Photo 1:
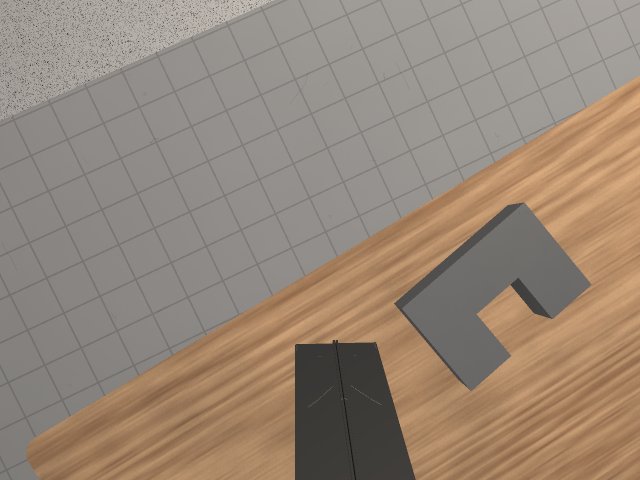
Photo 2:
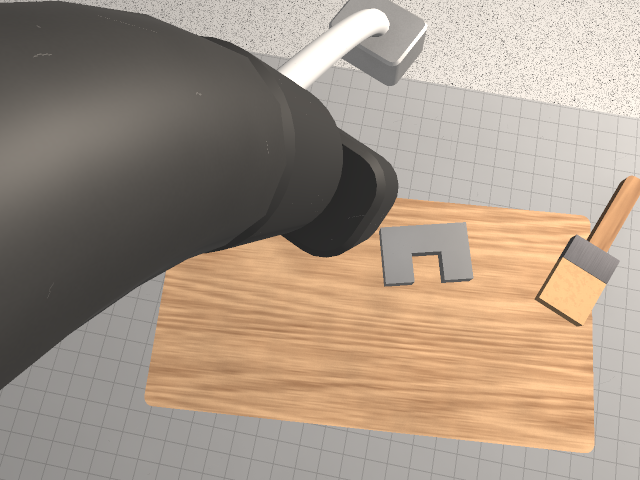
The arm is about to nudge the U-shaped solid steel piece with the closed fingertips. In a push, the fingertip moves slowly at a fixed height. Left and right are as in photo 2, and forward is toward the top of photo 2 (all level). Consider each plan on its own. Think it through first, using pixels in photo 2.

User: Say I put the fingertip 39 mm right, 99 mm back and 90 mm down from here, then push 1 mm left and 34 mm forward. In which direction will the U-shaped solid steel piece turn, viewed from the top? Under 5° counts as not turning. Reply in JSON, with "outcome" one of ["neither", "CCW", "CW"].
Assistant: Center of mass: (424, 251)
Path: (389, 309) to (387, 272)
Looking along the push, its line passes 36 mm left of the center of mass.
Pushing on the left turns it clockwise.
Answer: {"outcome": "CW"}

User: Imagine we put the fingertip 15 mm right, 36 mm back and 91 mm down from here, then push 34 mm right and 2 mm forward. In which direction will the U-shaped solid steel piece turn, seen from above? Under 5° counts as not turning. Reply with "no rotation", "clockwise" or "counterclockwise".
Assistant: Center of mass: (424, 251)
Path: (361, 243) to (397, 240)
Looking along the push, its line passes 12 mm left of the center of mass.
Pushing on the left turns it clockwise.
Answer: clockwise

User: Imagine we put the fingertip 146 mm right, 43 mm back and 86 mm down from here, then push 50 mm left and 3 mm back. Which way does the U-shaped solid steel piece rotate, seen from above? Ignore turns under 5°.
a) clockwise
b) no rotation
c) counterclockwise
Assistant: Center of mass: (424, 251)
Path: (504, 248) to (450, 251)
Looking along the push, its line passes 3 mm left of the center of mass.
That leaves almost no lever to turn it.
Answer: b
